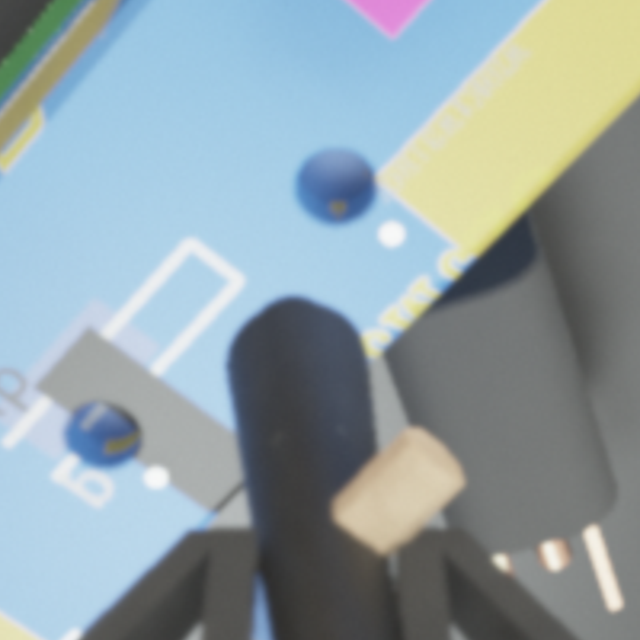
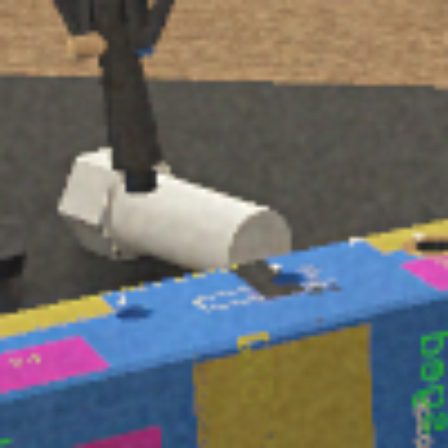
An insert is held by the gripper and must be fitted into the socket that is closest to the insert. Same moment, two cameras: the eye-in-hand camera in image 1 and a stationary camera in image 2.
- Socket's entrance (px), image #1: (336, 187)
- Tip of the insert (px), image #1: (292, 331)
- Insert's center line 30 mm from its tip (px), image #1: (323, 554)
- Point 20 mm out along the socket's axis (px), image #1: (337, 281)
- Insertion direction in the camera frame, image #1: [0.00, -0.41, 0.91]
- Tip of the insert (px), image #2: (142, 190)
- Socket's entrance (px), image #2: (134, 312)
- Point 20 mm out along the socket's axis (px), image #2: (126, 221)
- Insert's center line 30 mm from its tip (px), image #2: (117, 46)
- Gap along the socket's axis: 27 mm
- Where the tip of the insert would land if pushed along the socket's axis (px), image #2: (152, 312)
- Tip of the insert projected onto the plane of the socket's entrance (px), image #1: (298, 198)

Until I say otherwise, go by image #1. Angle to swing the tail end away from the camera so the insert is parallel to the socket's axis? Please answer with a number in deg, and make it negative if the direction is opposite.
+1

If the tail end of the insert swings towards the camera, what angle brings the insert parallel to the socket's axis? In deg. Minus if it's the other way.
-1

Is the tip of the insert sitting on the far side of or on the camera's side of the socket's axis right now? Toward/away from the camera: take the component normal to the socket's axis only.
Far side

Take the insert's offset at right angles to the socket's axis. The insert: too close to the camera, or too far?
Too far

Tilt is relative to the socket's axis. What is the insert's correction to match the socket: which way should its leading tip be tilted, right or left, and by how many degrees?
Right, 5 degrees

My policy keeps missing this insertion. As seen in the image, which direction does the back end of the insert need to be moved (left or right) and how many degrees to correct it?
Left, 5 degrees

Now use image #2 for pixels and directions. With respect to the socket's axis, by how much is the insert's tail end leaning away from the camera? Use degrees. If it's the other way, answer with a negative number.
+1
